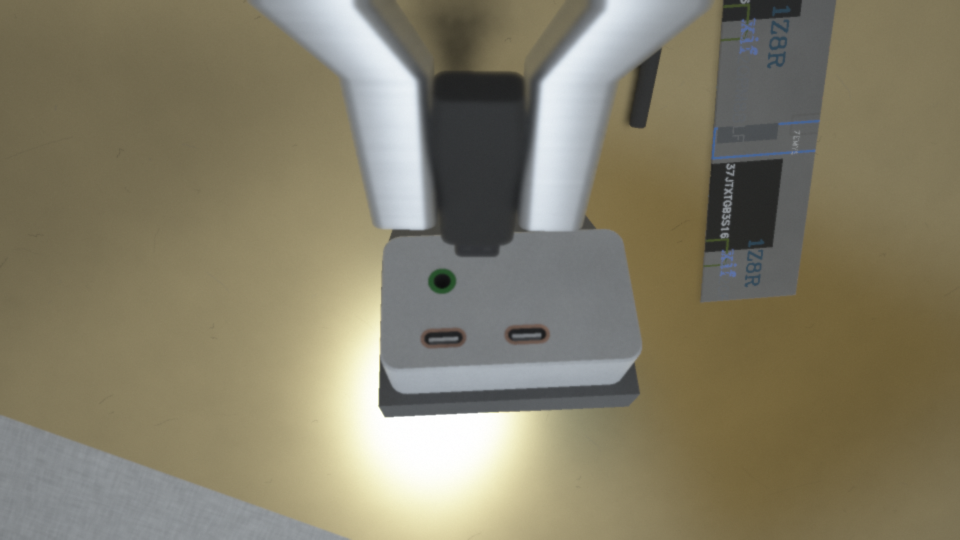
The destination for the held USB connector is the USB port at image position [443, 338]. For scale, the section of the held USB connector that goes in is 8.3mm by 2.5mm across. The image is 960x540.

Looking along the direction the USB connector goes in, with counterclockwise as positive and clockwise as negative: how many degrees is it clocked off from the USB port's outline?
-3°
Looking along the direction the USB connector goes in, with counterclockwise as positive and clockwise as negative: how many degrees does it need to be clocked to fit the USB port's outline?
3°
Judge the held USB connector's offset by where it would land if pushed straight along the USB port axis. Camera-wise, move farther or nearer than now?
Nearer
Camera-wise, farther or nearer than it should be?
Farther
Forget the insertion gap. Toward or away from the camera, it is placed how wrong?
Too far away from the camera
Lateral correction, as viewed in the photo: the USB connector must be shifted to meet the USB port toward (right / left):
Left
